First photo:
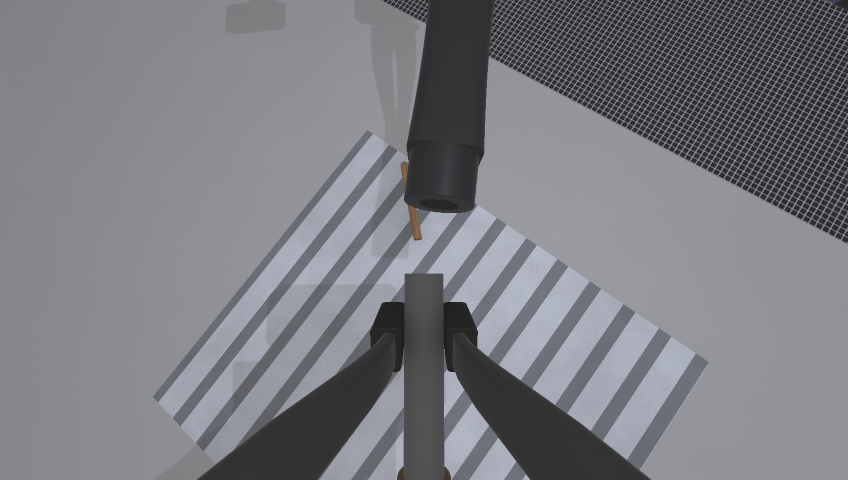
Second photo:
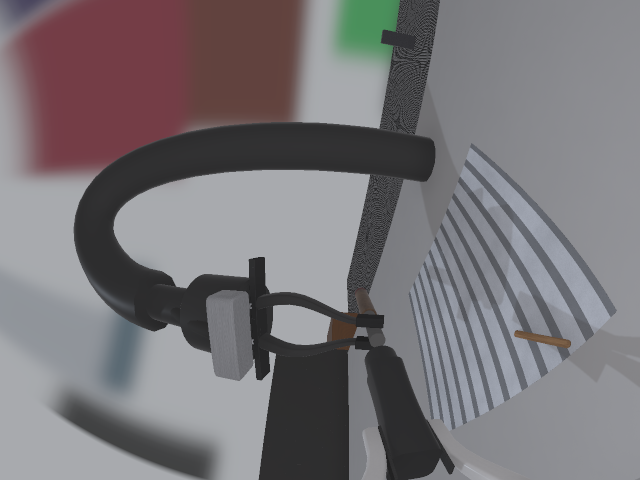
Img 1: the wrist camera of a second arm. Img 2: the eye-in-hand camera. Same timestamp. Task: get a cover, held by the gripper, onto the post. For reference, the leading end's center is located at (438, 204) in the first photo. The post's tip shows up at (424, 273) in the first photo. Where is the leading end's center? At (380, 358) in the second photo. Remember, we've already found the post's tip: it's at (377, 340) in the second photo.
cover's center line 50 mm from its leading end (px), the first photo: (454, 60)
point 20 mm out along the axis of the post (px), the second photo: (381, 351)
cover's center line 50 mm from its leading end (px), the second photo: (396, 408)
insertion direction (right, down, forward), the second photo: [0.06, -0.04, 1.00]
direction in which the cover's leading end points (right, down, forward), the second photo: [0.02, -0.15, 0.99]
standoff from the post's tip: 21.6 mm
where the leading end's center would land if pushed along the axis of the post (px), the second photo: (376, 346)
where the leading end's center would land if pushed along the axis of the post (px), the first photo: (439, 273)

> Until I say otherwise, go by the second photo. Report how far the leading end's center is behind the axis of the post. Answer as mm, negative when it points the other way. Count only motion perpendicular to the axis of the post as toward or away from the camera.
4.2

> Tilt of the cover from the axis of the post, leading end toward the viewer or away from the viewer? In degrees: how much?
toward, 7°
